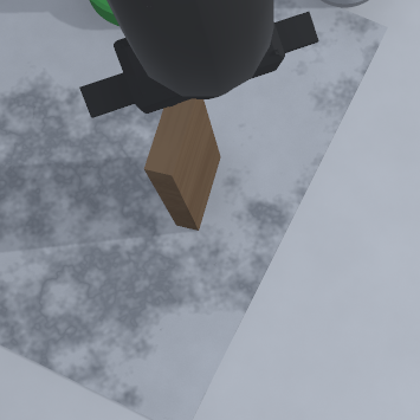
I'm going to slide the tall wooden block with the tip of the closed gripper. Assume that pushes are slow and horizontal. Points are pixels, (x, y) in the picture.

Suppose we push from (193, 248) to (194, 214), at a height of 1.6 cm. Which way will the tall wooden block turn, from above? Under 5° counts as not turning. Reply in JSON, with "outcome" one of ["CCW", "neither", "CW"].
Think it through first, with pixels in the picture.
In the picture, it goes mostly up.
The center of mass is at (186, 162). Projected to the push's height, it's at (195, 183).
The push's line passes through the center of mass.
Pushing up, through the center of mass, slides it with almost no turn.
Answer: {"outcome": "neither"}
